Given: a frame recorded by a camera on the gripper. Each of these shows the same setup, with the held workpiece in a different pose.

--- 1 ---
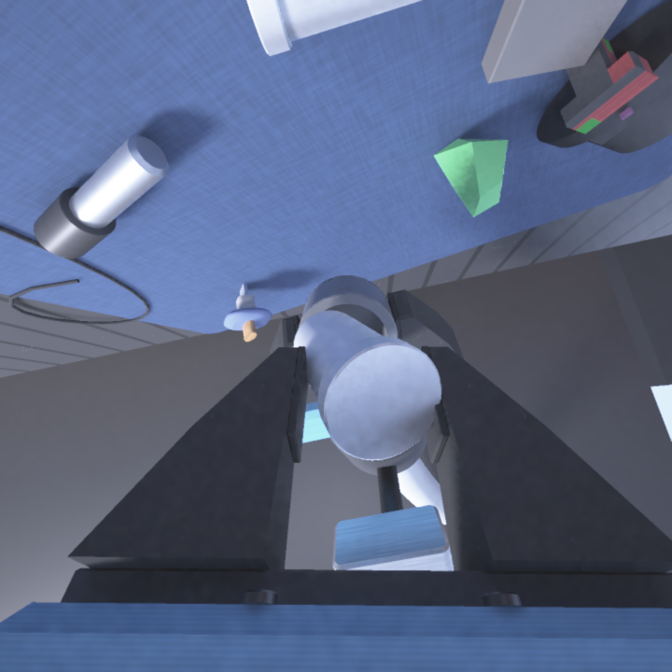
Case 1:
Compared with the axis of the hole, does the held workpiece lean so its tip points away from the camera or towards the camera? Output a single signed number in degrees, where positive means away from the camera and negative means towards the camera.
12
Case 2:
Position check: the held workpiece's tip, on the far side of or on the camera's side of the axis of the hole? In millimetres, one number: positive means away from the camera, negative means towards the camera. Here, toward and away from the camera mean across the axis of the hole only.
-1.1
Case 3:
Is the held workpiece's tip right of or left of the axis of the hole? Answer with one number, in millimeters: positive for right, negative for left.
-7.1
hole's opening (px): (347, 341)

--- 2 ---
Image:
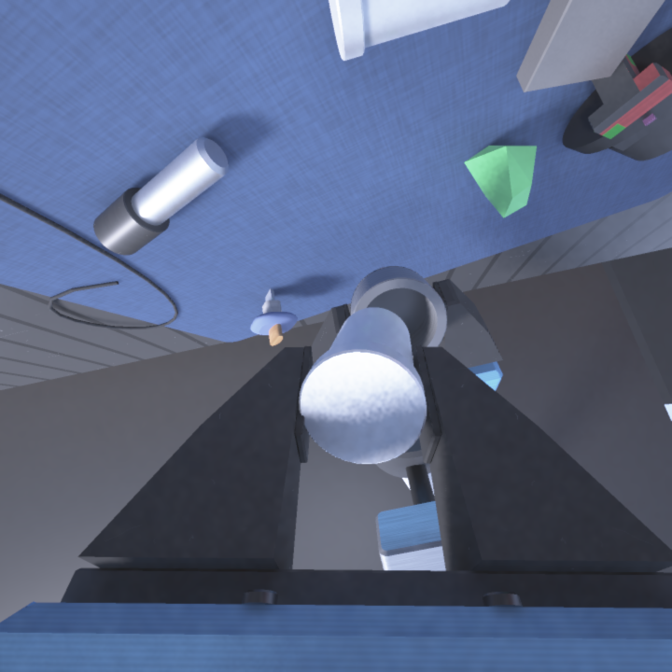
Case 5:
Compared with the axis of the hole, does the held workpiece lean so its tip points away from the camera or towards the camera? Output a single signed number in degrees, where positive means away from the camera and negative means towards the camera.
8
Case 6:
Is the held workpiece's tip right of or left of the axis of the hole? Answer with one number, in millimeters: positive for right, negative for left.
-10.5
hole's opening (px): (399, 325)

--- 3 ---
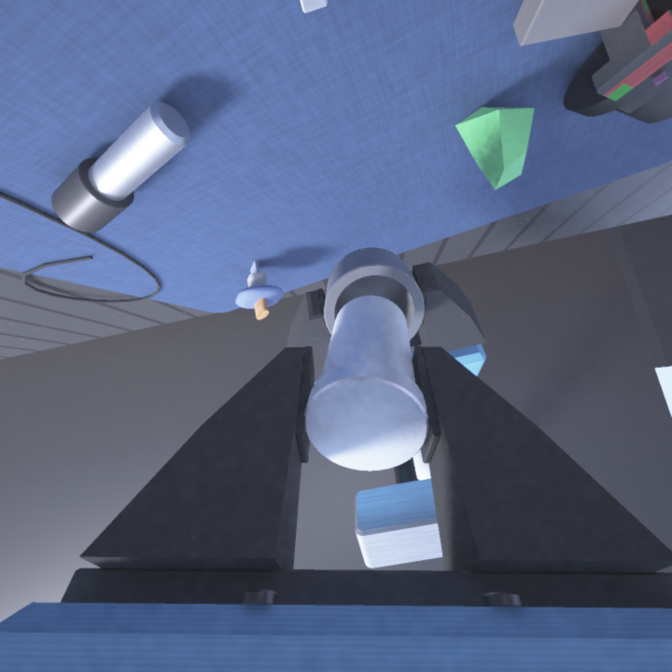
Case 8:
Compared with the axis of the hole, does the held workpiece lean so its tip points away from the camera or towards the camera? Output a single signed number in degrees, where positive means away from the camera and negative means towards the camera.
1
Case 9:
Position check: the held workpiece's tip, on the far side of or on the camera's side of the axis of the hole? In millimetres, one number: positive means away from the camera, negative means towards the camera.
0.8
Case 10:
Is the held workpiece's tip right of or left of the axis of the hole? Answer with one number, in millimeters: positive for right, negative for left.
-2.0
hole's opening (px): (374, 313)

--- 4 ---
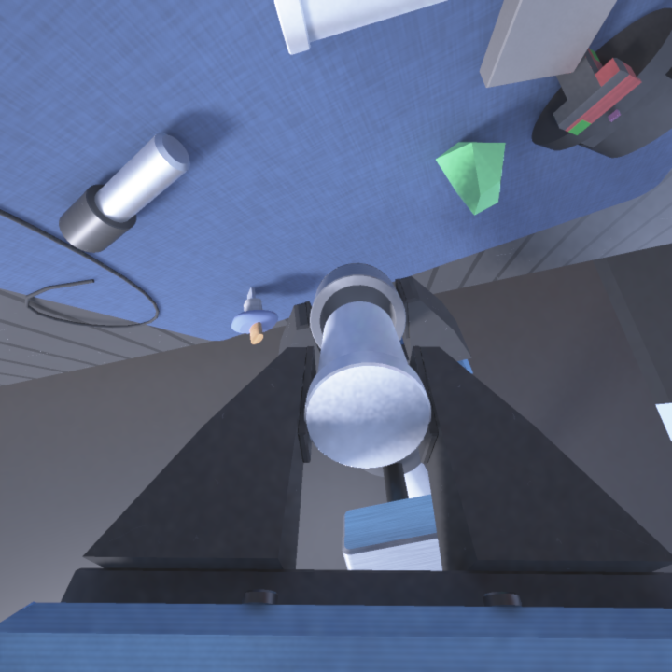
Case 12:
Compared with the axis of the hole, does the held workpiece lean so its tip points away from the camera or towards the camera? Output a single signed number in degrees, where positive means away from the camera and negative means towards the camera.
0
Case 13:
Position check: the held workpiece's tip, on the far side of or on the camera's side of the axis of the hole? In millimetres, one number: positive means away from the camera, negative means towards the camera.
0.0
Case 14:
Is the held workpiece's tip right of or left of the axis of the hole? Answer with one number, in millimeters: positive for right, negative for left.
0.0
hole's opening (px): (357, 322)

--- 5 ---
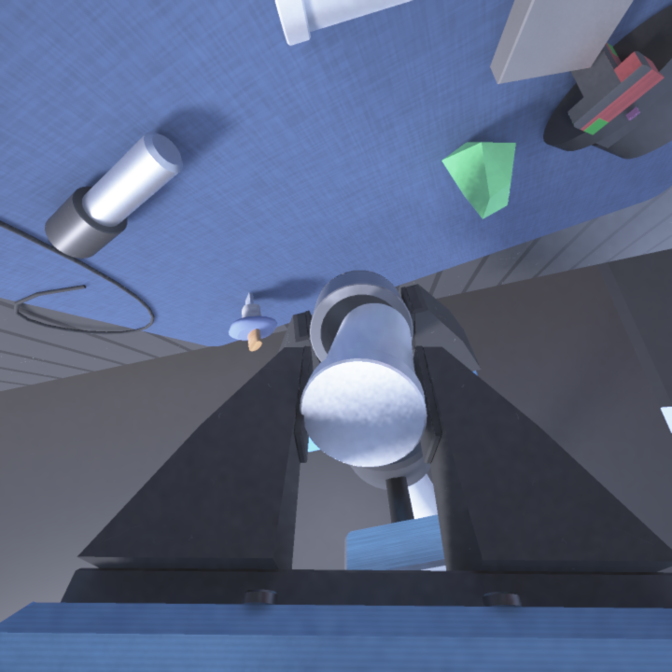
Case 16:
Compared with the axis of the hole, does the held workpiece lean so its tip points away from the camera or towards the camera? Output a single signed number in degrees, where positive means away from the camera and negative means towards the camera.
2
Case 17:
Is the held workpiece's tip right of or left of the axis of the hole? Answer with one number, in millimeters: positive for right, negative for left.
4.6
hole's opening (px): (361, 334)

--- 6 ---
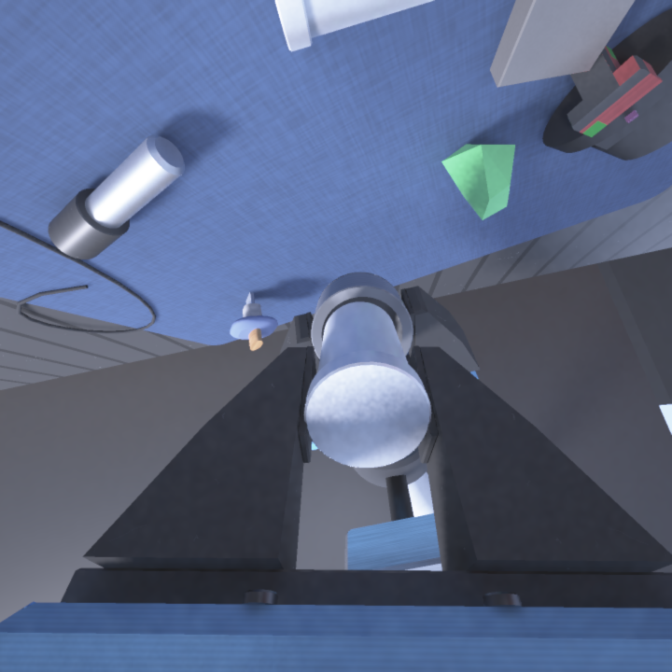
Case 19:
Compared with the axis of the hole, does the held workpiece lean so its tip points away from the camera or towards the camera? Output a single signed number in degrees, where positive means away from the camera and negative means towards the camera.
0
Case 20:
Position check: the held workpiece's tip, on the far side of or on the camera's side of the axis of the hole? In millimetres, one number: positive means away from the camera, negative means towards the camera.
-2.0
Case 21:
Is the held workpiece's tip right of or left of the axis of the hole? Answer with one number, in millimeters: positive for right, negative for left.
-0.9
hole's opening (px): (361, 335)
